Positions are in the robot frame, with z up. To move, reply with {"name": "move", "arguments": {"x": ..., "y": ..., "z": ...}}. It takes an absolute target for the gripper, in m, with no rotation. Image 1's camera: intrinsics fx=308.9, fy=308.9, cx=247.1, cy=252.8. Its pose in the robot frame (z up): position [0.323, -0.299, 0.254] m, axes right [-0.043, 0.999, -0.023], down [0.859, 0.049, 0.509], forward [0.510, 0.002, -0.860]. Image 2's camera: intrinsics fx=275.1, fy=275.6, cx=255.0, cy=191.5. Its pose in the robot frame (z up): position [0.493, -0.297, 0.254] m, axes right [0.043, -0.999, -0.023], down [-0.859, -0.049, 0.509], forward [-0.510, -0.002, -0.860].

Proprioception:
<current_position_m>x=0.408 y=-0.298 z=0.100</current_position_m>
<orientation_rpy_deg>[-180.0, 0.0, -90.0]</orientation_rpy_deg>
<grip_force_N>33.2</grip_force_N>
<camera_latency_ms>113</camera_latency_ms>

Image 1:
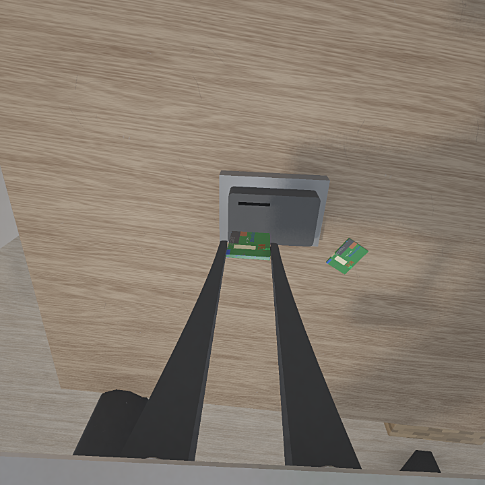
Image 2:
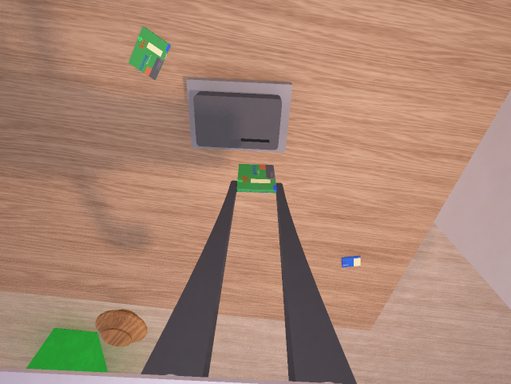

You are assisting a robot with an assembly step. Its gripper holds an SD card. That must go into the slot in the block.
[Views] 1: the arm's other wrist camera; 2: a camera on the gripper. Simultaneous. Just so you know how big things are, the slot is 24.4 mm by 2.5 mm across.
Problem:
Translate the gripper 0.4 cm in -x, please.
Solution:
{"name": "move", "arguments": {"x": 0.404, "y": -0.298, "z": 0.100}}

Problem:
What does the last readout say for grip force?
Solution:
33.2 N
